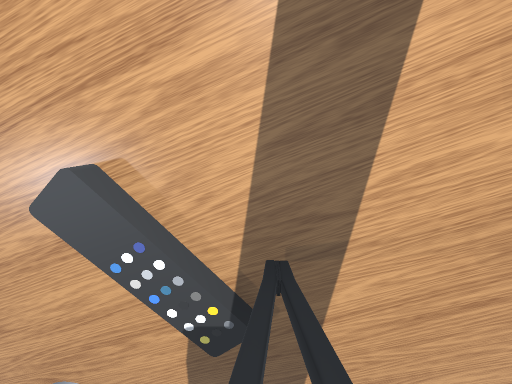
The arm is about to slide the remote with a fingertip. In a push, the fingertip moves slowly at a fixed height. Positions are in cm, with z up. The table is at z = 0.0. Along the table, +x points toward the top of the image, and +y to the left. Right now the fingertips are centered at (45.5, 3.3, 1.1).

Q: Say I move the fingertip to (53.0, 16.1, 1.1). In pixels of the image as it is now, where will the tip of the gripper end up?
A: (47, 149)

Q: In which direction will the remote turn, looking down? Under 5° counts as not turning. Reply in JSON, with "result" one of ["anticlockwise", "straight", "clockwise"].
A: {"result": "straight"}

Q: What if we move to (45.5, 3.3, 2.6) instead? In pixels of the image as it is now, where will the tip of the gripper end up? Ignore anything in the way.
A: (278, 285)

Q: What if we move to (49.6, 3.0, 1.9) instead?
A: (284, 214)
